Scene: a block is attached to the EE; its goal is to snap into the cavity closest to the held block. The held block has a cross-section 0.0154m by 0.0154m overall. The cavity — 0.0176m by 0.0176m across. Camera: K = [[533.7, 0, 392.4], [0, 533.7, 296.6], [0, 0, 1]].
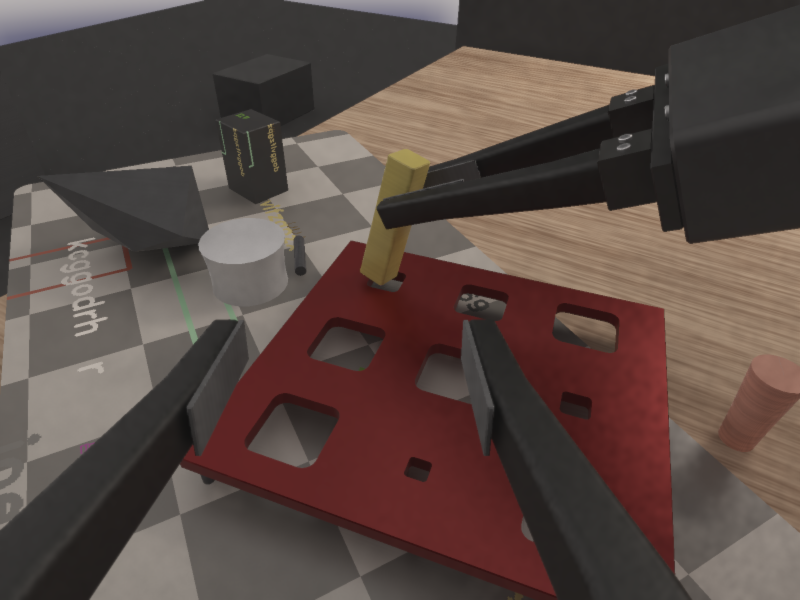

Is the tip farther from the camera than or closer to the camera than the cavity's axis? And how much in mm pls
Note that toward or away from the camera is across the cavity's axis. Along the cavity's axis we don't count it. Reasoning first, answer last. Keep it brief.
Tip at [378, 273], cavity at [386, 279]
Gap along the axis ≈ 2.8 mm
Pushed straight in, it lands at [378, 278]
Its miss has a component of 1.6 px farther from the camera
Scale that way ≈ 1.13 px/mm
Offset = 1.6 / 1.13 = 1.4 mm
Final answer: Farther, 1.4 mm

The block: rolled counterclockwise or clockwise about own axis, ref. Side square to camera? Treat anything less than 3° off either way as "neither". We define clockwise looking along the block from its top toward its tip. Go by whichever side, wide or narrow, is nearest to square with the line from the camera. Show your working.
Across its tip, its midline runs from [368, 267] to [388, 280]
Square to the camera, that would run from [365, 270] to [391, 277]
So it's rolled about 29° clockwise
Final answer: Clockwise

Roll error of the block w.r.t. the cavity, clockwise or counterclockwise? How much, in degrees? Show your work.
Across its tip, its midline runs from [368, 267] to [388, 280]
Matched to the cavity, that would run from [366, 268] to [390, 279]
So it's rolled about 17° clockwise
Final answer: Clockwise, 17°

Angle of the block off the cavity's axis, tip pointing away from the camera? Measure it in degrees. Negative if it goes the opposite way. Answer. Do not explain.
0

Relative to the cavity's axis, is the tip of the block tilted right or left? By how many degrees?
Left, 12°

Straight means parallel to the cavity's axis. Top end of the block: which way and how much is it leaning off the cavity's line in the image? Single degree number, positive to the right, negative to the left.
12°

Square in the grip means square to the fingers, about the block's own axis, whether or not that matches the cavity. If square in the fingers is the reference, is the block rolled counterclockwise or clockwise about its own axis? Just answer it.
Clockwise
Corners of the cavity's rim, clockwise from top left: [377, 267], [407, 274], [396, 293], [365, 285]
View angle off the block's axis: 54°
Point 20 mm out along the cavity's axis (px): [386, 248]
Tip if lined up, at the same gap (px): [386, 275]
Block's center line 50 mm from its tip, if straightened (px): [378, 189]
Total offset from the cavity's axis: 4.6 mm
